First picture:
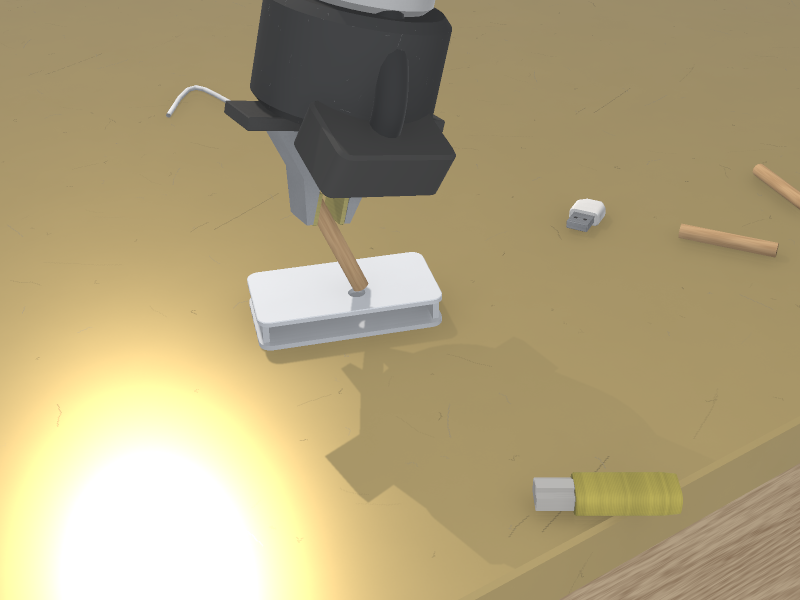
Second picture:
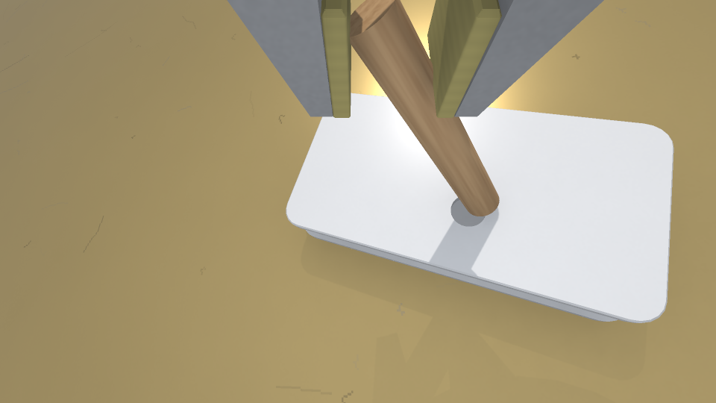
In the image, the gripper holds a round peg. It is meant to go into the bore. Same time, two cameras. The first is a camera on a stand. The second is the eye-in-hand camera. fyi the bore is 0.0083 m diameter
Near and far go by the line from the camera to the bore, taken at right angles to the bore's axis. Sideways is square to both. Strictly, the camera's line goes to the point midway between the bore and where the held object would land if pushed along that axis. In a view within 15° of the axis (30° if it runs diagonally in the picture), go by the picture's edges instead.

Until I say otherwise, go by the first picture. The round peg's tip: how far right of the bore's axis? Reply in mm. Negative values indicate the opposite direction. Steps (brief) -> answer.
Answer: Tip at [360, 286], bore at [356, 292]
Gap along the axis ≈ 1.7 mm
Pushed straight in, it lands at [360, 289]
Its miss has a component of 4.4 px right
Scale that way ≈ 2.07 px/mm
Offset = 4.4 / 2.07 = 2.1 mm
=> 2.1

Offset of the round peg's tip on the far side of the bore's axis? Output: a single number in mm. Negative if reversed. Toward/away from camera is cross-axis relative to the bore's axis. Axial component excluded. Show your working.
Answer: The first picture: tip at [360, 286], bore at [356, 292]
The second picture: tip at [481, 201], bore at [468, 210]
Let g be the gap along the axis, d the offset away from the first picture's camera, and s the offset to the right in the first picture
s ≈ 2.1 mm
In the first picture it looks 2.9 mm out along the axis: 0.84 g + 0.54 d = 2.9
In the second picture it looks 2.8 mm out along the axis: 0.32 g + 0.93 d - 0.16 s = 2.8
Solving: g = 1.6 mm, d = 2.8 mm
=> 2.8

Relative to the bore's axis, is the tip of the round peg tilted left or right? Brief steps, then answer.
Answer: Tip at [360, 286]
30 mm back along its center line: [334, 237]
If it were straight, that would be at [359, 232]
The difference has a component of 25.3 px left
At about 2.13 px/mm, that's 25.3 / 2.13 = 11.9 mm
Its tail end leans asin(11.9 / 30) = 23° that way, so its tip points right
=> Right
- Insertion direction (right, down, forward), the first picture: [0.01, 0.84, 0.54]
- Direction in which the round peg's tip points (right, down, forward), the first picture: [0.40, 0.76, 0.51]
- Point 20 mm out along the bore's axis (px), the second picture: [476, 177]
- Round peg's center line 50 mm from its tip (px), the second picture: [373, 21]
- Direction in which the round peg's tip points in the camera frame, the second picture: [0.56, 0.47, 0.68]
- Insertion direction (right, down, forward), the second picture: [0.25, 0.34, 0.91]
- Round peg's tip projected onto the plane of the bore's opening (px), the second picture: [481, 204]

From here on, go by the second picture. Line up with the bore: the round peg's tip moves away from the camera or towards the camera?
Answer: Towards
